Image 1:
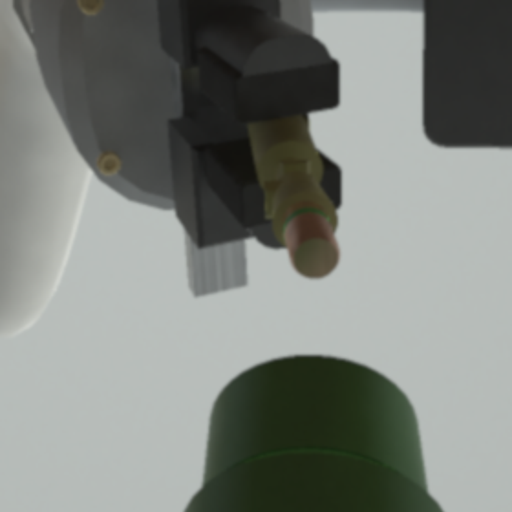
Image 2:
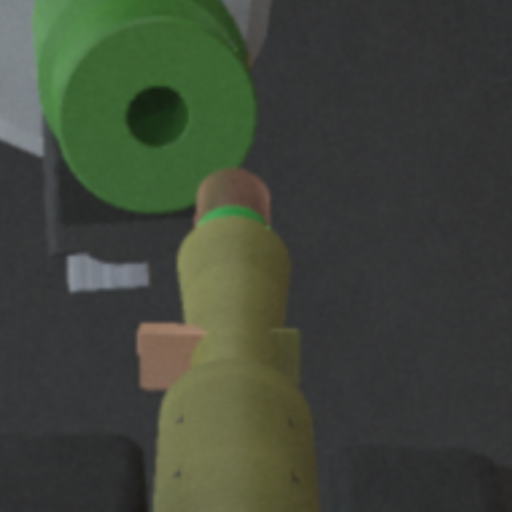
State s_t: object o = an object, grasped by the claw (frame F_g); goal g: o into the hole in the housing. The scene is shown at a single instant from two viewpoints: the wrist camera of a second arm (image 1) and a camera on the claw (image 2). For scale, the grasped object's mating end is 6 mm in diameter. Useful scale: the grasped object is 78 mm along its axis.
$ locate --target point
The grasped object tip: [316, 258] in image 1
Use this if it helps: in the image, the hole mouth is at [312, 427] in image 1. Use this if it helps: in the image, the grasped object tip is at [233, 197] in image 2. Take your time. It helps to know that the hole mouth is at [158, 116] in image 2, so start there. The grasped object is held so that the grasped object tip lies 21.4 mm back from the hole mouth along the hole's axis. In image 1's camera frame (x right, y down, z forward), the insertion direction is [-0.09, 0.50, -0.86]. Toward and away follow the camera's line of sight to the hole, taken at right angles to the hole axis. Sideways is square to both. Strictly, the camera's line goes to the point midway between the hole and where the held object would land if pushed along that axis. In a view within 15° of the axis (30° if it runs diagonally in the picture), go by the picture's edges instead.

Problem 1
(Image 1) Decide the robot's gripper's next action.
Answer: Swing the object's rear end 7° right and 10° to the near side, pivoting on its tip. Shift the object 0.7 mm left and 3.7 mm to the far side. Then guide it straight in.

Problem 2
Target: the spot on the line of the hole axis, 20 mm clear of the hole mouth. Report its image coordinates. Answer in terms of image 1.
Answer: [310, 291]

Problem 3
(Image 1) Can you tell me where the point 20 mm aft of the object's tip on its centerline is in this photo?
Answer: [295, 189]

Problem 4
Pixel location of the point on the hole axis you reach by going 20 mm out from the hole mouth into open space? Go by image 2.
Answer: [187, 201]

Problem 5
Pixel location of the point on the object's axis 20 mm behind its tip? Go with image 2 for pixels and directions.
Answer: [235, 356]

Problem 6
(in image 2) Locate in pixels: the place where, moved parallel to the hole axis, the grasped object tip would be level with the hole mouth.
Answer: [194, 107]

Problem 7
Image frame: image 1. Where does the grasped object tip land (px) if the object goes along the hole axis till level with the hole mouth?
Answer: [319, 400]
